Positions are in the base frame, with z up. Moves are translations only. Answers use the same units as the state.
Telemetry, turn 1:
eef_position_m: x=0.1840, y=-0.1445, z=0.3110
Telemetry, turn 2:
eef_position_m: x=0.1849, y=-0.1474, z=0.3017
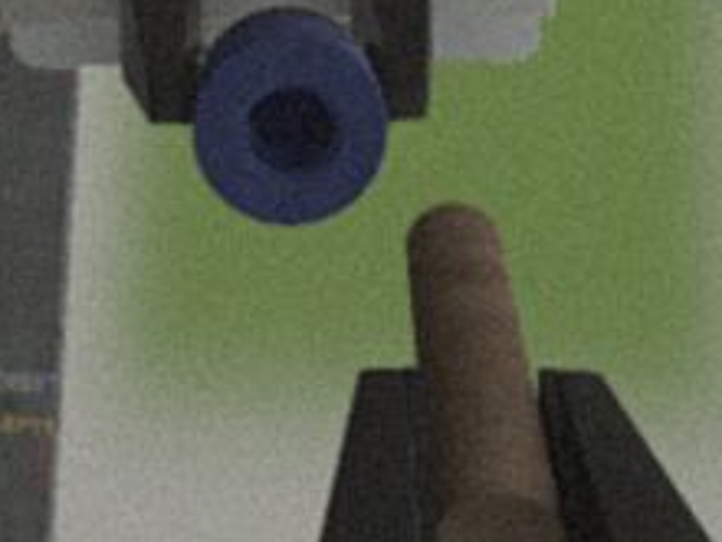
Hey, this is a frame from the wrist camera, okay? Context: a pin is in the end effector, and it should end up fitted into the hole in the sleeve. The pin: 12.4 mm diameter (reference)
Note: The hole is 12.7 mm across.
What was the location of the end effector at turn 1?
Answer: x=0.1840, y=-0.1445, z=0.3110

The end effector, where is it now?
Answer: x=0.1849, y=-0.1474, z=0.3017

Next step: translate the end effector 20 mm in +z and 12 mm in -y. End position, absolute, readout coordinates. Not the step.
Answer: x=0.1849, y=-0.1594, z=0.3217
